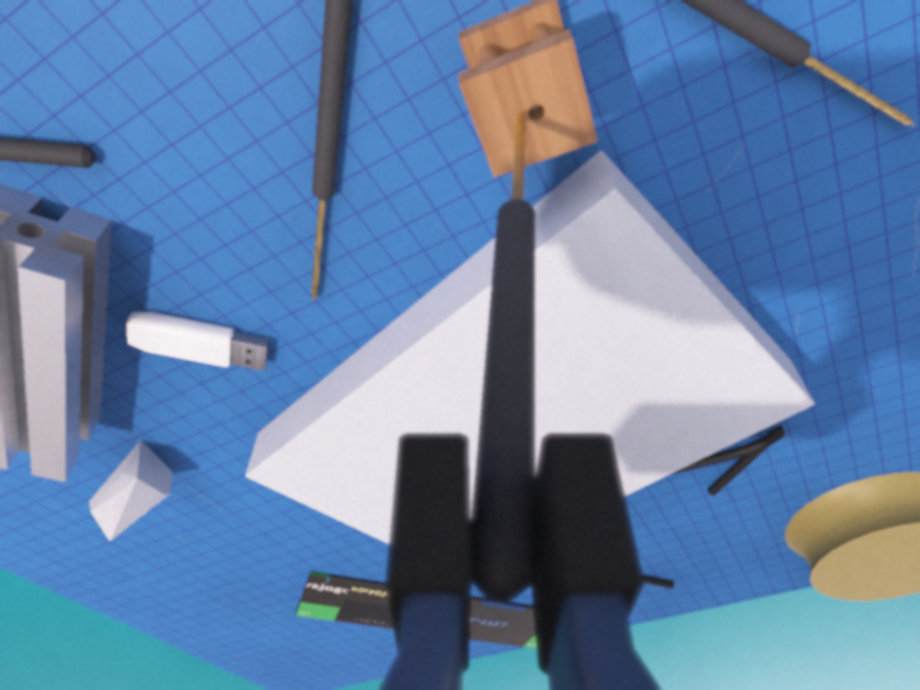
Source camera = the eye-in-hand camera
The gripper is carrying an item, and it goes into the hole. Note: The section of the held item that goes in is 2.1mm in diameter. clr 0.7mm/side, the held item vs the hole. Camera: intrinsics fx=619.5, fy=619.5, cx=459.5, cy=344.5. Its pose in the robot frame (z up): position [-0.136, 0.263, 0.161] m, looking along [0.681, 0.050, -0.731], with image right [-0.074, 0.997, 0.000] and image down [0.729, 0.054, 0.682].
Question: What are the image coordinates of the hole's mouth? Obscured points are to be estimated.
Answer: (536, 112)
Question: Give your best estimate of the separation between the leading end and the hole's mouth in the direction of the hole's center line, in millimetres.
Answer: 0 mm
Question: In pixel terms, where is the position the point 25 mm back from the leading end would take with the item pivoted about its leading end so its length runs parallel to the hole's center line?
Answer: (530, 170)
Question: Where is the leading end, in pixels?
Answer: (520, 113)
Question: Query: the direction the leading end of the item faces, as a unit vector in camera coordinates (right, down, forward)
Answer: [0.09, -0.68, 0.73]
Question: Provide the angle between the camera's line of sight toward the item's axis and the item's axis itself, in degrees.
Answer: 22.5 deg
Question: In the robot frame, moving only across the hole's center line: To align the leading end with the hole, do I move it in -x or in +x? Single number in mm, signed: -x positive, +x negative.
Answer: 0
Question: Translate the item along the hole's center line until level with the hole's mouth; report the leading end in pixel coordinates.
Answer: (520, 112)
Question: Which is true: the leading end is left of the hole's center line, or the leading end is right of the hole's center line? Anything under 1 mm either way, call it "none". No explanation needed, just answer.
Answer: Left
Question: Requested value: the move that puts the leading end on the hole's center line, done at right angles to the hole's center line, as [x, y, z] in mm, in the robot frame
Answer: [-0.3, 3.3, 0.0]
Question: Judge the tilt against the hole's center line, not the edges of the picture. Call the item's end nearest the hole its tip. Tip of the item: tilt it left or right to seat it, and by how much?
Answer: Left by 5.0°
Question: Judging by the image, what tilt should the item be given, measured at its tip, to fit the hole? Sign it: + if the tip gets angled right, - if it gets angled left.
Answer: -5.0°
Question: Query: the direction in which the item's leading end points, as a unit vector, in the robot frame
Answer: [-0.01, 0.09, -1.00]
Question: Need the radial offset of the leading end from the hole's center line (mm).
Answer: 3 mm
